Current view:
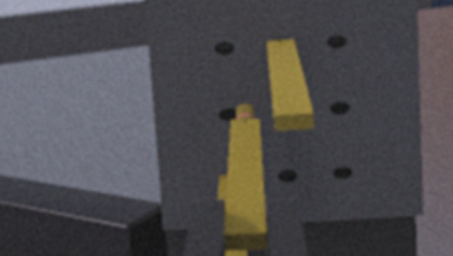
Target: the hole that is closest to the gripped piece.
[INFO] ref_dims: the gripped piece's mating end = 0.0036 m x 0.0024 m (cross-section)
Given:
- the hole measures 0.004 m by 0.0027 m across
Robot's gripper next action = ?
Shift the gripped piece 3.4 mm left and 1.9 mm farther from the camera. Then push it straight in.
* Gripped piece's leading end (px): (245, 109)
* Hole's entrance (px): (228, 114)
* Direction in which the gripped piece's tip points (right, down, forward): [0.00, -0.19, 0.98]
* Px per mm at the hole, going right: 4.8
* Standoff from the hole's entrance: 2.1 mm
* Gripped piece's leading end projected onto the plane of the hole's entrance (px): (245, 106)
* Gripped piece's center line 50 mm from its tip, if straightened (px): (245, 195)
